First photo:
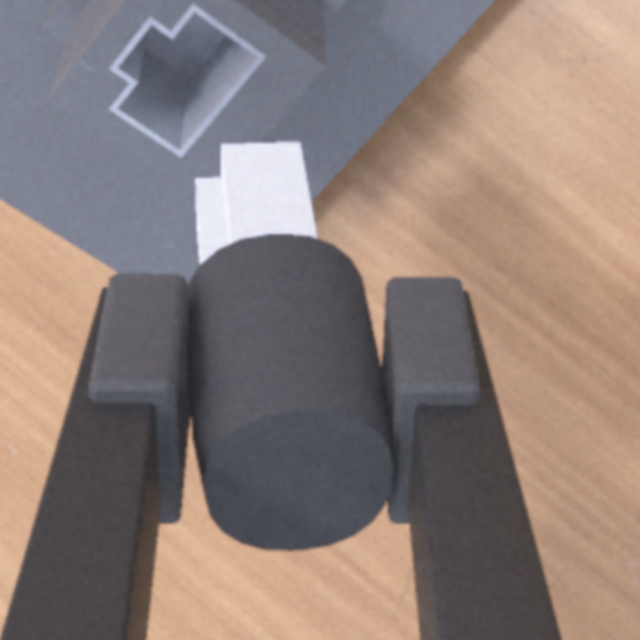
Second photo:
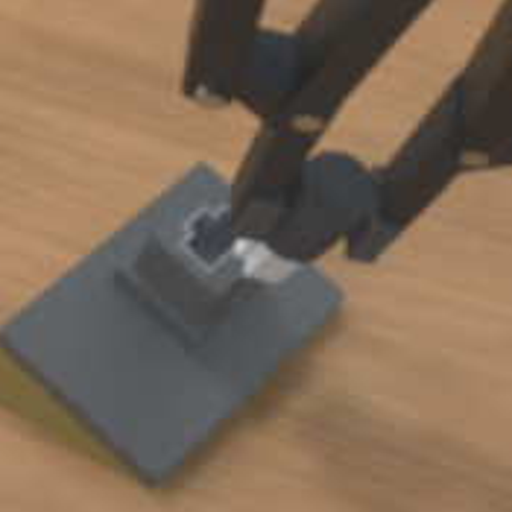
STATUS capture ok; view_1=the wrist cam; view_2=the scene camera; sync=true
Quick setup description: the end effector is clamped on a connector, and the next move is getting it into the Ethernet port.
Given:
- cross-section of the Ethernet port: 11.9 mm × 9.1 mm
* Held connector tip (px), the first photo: (260, 198)
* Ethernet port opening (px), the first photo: (187, 82)
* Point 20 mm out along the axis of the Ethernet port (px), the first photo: (172, 193)
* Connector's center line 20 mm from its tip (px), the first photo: (280, 346)
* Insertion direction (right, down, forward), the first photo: [-0.05, -0.58, 0.81]
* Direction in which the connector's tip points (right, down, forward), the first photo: [-0.14, -0.64, 0.76]
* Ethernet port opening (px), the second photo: (217, 237)
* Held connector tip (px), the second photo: (263, 250)
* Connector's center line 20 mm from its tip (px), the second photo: (305, 215)
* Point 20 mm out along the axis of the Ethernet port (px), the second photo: (246, 193)
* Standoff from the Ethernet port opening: 10 mm
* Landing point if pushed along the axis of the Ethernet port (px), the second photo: (248, 272)
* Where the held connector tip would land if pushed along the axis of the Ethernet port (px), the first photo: (262, 144)

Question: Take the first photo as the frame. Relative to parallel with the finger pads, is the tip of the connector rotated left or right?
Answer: Left

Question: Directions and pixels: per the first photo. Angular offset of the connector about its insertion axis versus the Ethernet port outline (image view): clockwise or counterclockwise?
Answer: counterclockwise

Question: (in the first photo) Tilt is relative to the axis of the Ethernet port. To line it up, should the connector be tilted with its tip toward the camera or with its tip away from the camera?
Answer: Tilt it 4° with its tip away from the camera.

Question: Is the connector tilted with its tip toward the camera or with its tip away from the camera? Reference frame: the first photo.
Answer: It's tilted 4° with its tip toward the camera.

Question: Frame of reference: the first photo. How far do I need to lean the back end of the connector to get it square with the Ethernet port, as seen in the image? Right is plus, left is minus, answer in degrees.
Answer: -6°

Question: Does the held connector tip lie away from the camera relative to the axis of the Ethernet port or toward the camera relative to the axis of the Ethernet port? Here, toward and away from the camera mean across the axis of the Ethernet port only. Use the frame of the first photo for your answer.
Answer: Away

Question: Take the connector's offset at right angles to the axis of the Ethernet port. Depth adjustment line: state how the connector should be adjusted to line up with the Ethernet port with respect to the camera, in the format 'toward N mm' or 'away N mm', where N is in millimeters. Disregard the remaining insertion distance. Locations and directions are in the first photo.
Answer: toward 5 mm

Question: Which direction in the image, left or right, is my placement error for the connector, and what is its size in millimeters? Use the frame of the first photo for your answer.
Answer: Right, 7 mm

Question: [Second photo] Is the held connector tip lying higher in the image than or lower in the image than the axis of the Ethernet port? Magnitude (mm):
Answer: 6 mm lower

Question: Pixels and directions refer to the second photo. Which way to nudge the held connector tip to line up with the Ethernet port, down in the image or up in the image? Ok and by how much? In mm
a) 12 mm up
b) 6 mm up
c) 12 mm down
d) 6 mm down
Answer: b
